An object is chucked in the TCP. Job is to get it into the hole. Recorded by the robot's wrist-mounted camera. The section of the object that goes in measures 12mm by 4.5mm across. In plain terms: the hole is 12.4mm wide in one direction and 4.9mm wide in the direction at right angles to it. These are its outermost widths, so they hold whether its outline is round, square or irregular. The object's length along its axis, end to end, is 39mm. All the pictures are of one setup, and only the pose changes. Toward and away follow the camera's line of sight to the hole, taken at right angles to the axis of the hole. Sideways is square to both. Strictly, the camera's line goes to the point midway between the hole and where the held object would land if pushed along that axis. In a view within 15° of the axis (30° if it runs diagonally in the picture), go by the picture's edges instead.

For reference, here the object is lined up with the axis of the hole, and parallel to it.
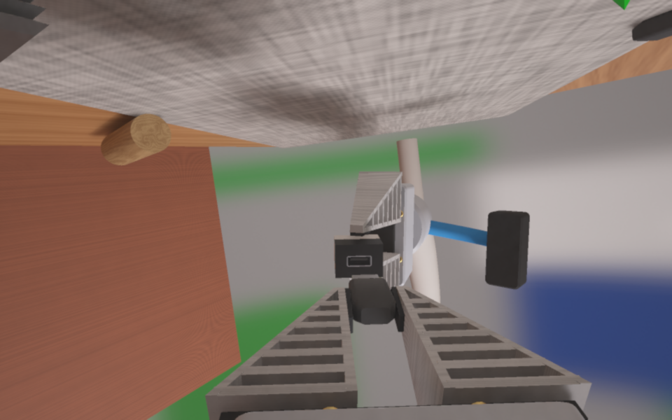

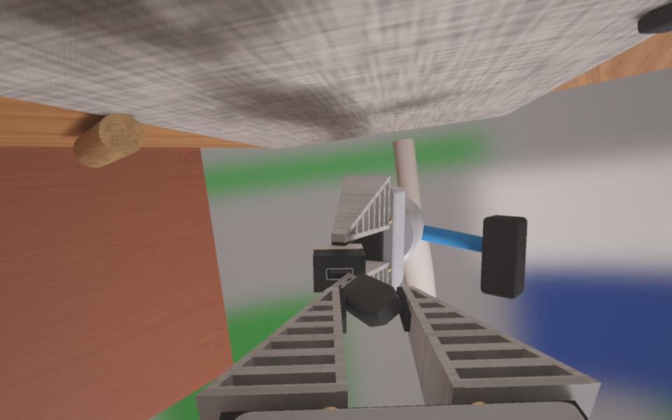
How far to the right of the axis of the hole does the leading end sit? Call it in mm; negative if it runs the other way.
0.1
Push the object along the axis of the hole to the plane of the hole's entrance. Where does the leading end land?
(339, 274)

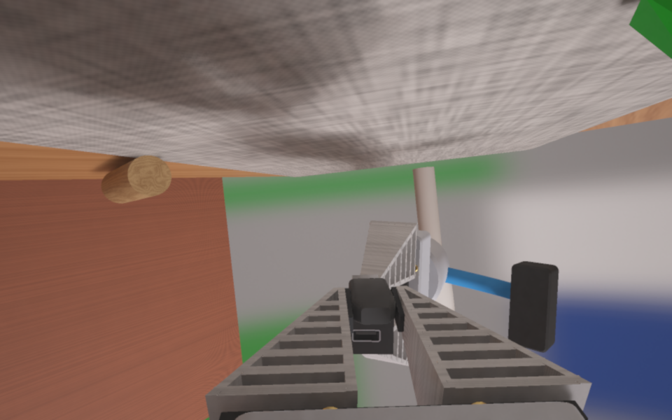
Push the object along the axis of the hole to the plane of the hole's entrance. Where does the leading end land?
(364, 278)

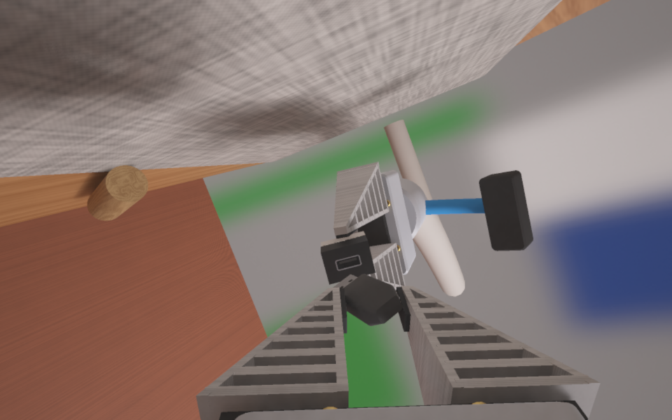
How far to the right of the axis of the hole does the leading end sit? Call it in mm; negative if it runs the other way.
-4.6
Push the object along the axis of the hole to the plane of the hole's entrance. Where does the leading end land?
(340, 266)

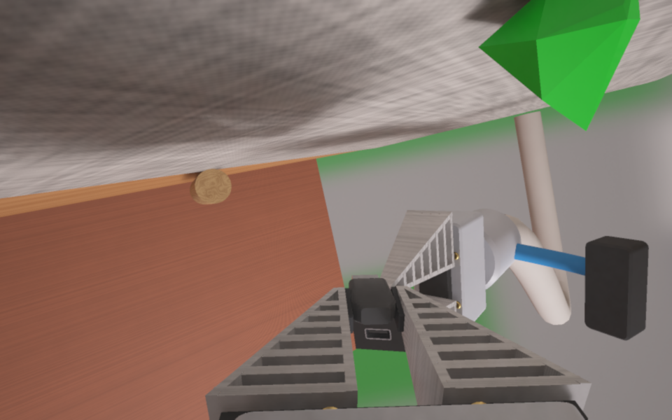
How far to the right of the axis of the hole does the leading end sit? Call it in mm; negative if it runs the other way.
-16.6
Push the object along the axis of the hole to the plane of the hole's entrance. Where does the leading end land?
(369, 270)

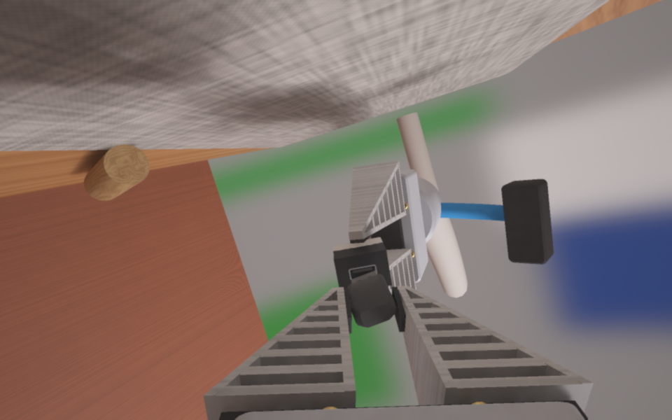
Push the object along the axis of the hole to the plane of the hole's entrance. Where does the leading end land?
(363, 272)

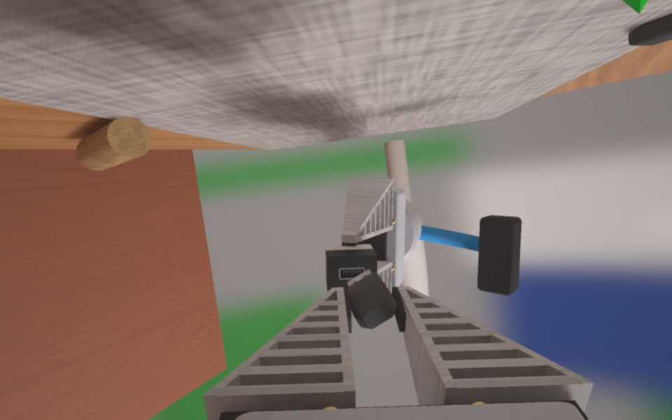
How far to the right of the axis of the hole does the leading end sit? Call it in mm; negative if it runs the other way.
2.8
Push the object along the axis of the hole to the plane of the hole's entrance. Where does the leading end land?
(355, 266)

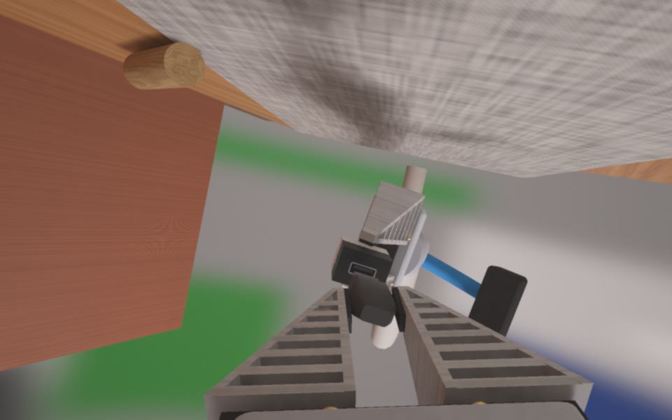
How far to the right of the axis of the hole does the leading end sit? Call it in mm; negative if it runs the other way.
0.0
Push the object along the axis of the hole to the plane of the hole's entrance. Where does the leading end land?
(362, 271)
